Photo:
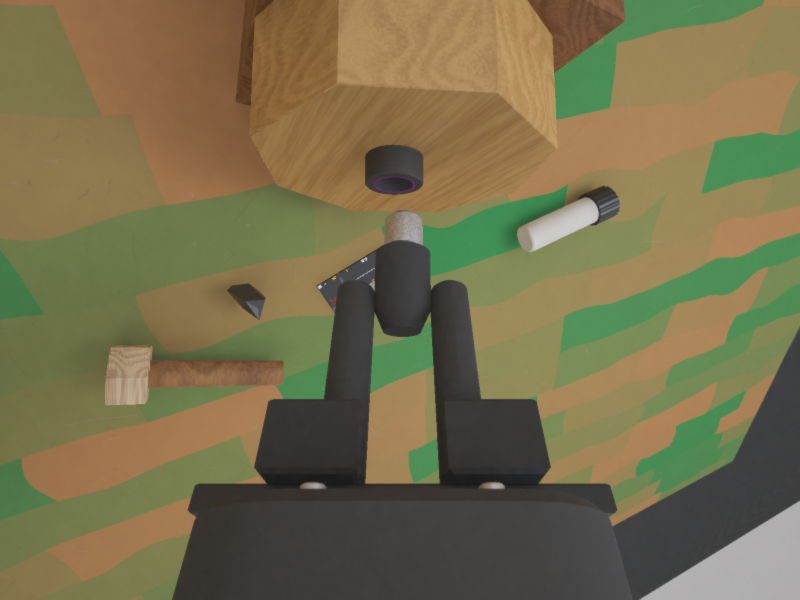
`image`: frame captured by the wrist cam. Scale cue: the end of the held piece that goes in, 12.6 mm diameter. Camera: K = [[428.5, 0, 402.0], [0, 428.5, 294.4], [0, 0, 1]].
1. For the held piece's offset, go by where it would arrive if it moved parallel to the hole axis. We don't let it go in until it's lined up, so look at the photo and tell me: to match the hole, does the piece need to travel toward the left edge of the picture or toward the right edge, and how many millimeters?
Toward the left edge, 3.2 mm
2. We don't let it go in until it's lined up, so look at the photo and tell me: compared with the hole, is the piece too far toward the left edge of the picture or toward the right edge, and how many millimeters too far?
Toward the right edge, 3.2 mm
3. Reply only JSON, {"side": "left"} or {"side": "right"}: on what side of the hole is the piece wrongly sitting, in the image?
{"side": "right"}
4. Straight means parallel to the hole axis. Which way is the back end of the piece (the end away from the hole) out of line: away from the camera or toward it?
Toward it
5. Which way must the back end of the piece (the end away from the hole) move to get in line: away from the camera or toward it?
Away from the camera
